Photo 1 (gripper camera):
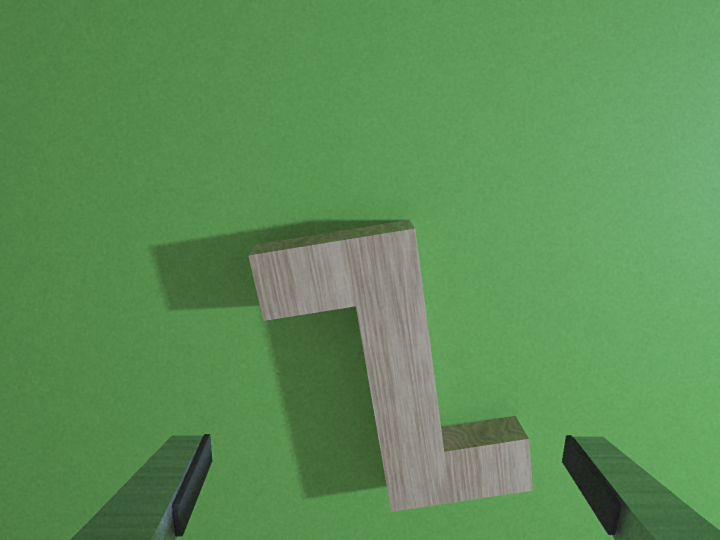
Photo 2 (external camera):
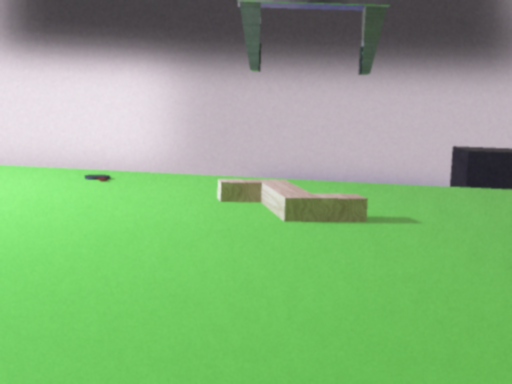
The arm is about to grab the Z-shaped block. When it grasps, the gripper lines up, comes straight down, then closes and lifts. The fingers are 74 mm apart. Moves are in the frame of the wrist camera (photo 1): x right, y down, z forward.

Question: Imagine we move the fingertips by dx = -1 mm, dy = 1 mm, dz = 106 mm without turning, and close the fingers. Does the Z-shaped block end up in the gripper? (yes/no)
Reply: yes

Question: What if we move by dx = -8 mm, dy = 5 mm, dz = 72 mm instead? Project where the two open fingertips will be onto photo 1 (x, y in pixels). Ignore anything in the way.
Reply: (248, 388) and (458, 389)

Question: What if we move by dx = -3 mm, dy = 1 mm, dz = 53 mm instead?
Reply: (251, 392) and (485, 393)

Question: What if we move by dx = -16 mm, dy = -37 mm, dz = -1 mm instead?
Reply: (133, 268) and (490, 273)
